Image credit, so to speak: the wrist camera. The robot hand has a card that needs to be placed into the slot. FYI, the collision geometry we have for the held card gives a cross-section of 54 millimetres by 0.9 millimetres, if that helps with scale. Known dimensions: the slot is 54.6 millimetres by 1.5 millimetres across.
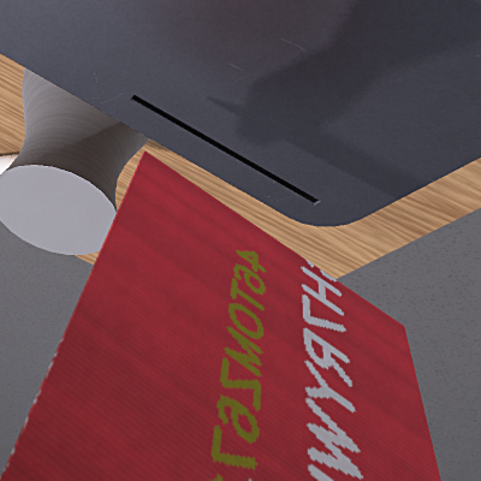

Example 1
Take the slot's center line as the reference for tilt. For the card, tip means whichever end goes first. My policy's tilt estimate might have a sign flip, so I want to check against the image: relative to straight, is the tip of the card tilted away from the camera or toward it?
The tip is tilted away from the camera.
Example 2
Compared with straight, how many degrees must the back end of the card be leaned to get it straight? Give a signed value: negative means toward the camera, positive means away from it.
+10°
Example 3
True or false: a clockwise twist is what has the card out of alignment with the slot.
False
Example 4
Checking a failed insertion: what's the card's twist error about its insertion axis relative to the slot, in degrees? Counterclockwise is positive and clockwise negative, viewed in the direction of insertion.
2°
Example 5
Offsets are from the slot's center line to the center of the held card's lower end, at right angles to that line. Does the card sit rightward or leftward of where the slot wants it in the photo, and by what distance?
Rightward, 7.3 mm
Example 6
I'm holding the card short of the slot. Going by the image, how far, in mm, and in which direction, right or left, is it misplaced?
7.3 mm, right
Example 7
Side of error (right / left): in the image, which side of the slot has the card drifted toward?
Right
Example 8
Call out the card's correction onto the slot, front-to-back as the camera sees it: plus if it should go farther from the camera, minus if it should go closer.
+8.8 mm
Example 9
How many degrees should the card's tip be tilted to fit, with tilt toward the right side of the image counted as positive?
-5°
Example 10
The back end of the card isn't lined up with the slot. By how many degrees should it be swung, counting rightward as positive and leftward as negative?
+5°
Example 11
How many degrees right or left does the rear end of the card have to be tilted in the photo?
5° right.
